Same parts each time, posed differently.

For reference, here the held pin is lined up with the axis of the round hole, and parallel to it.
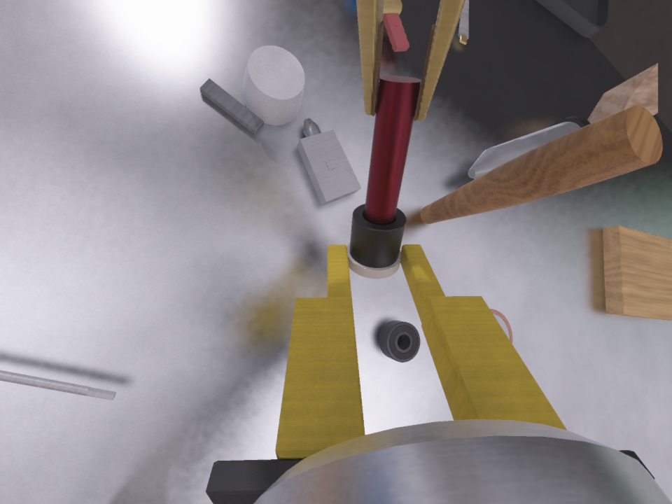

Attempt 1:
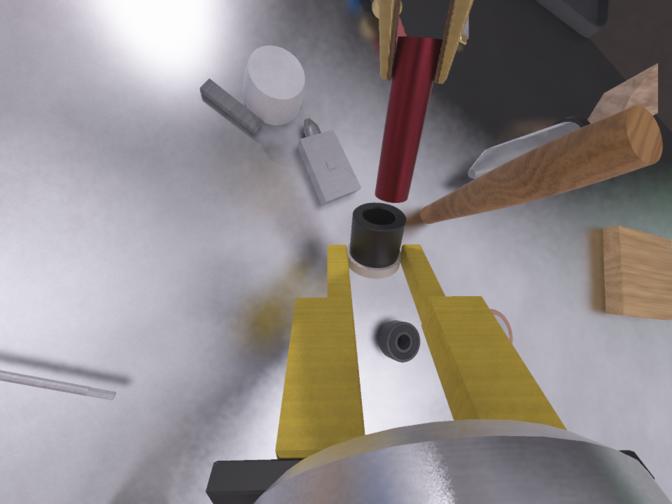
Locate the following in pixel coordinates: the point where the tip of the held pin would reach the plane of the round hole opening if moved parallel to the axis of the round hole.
(387, 218)

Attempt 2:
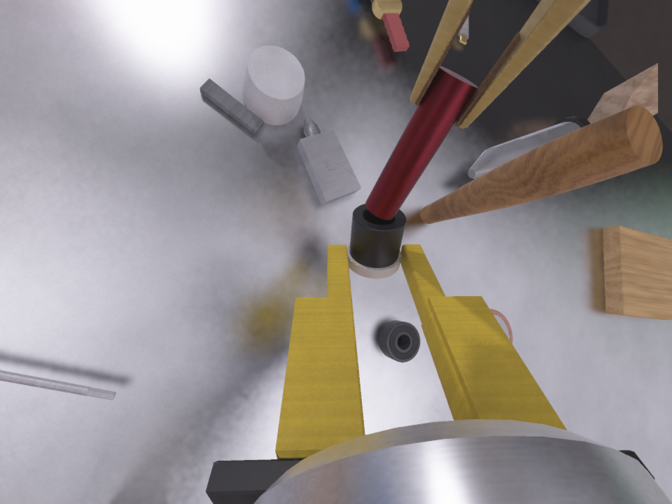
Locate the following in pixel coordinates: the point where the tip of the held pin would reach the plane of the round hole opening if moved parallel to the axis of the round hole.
(378, 220)

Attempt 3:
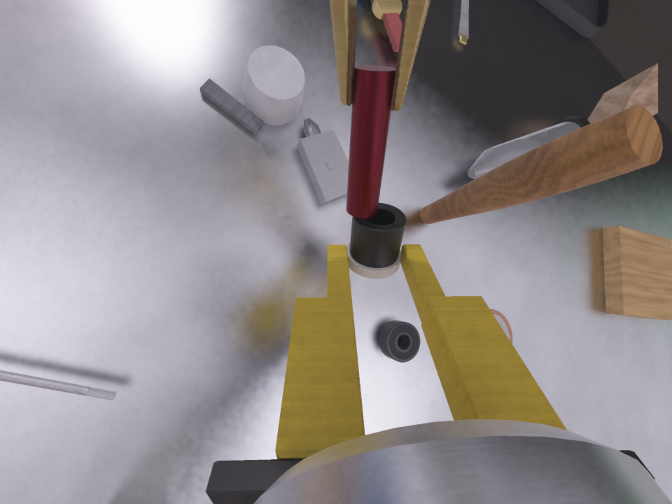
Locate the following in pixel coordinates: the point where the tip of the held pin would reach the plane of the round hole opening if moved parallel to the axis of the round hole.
(361, 215)

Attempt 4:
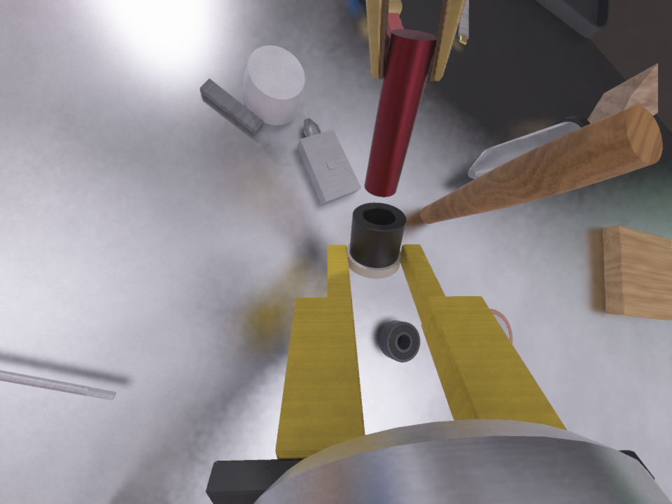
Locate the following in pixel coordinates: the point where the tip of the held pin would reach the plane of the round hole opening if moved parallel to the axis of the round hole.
(376, 213)

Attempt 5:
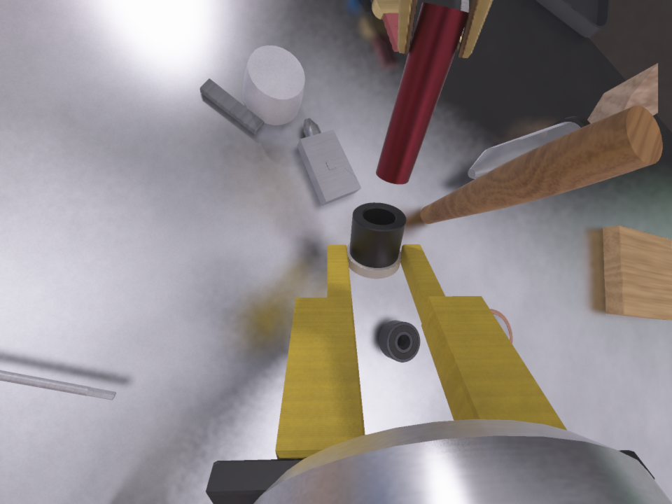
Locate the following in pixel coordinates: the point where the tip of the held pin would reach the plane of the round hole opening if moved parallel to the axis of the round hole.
(385, 216)

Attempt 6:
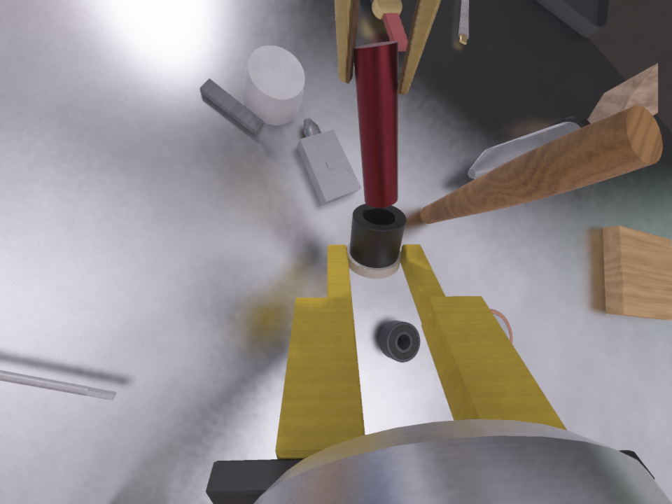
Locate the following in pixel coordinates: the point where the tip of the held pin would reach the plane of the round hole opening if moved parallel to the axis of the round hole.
(378, 219)

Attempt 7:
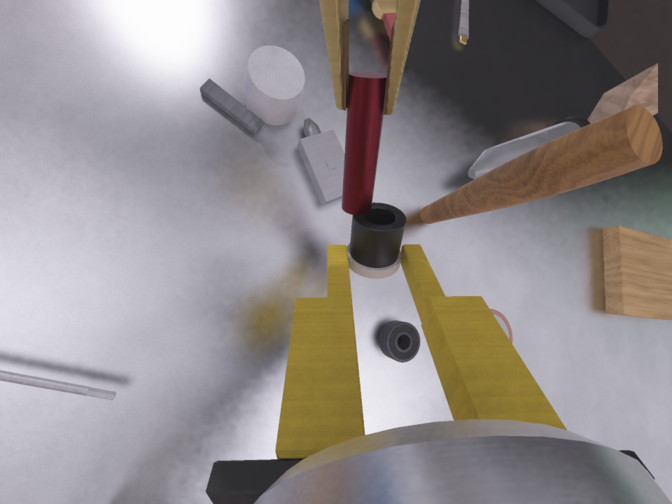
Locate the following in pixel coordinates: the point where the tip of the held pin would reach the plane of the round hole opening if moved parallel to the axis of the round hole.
(356, 207)
